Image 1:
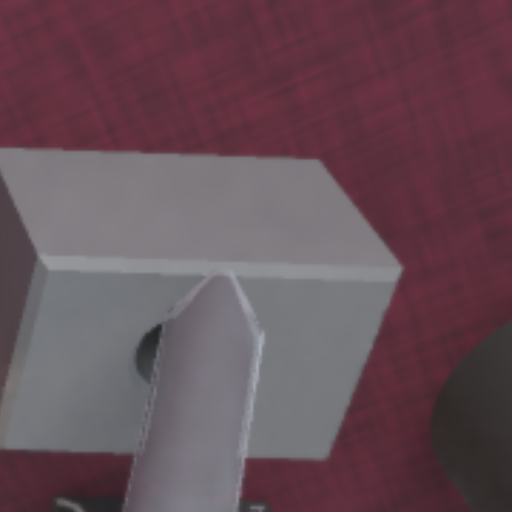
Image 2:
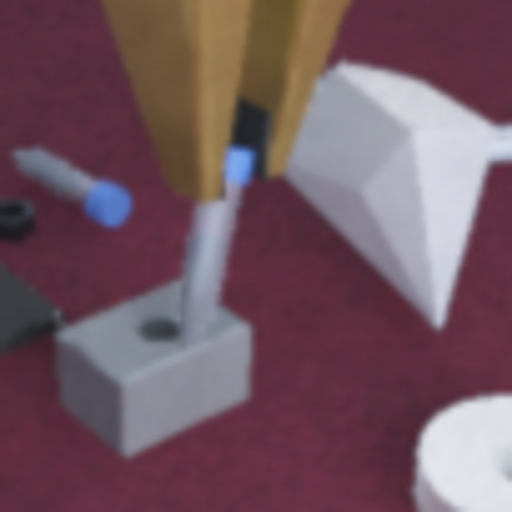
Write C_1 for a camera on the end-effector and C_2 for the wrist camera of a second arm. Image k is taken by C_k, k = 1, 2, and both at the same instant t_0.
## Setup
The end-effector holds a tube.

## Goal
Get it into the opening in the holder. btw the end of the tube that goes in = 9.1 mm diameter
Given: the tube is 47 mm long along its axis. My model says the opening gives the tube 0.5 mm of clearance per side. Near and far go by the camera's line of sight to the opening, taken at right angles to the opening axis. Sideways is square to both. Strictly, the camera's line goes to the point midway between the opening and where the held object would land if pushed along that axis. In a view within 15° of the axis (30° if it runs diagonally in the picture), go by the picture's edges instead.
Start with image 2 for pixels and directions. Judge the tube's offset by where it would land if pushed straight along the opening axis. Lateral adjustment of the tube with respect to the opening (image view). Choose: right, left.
Left

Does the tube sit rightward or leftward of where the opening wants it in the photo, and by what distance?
Rightward, 6.3 mm

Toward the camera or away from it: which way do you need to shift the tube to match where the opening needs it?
Away

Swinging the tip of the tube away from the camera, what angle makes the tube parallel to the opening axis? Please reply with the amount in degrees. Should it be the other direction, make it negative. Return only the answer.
24

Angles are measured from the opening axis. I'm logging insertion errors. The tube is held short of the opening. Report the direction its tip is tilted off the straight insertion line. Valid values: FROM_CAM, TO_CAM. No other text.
TO_CAM

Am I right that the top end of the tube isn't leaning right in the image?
No

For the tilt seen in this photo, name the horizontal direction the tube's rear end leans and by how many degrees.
Right, 12°
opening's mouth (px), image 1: (187, 358)
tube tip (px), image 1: (222, 276)
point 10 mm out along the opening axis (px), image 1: (221, 422)
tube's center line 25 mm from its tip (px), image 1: (188, 461)
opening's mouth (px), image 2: (159, 327)
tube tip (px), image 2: (187, 347)
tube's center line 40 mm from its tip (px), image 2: (222, 176)
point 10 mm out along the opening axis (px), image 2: (158, 291)
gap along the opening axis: 0.6 mm
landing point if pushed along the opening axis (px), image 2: (187, 350)
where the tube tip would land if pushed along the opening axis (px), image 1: (220, 272)

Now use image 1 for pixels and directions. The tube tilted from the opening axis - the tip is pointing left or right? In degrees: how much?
right, 26 deg

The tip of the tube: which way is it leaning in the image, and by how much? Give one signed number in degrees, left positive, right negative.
-26°

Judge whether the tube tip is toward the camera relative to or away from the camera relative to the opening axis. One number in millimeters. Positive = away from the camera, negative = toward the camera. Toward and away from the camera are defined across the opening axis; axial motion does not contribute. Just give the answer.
-8.7
